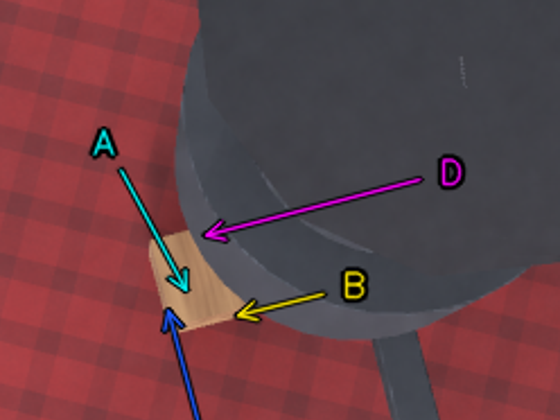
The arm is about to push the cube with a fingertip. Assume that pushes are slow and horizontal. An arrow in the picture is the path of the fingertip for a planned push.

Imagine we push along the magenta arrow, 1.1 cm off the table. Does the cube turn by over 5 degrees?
Yes.
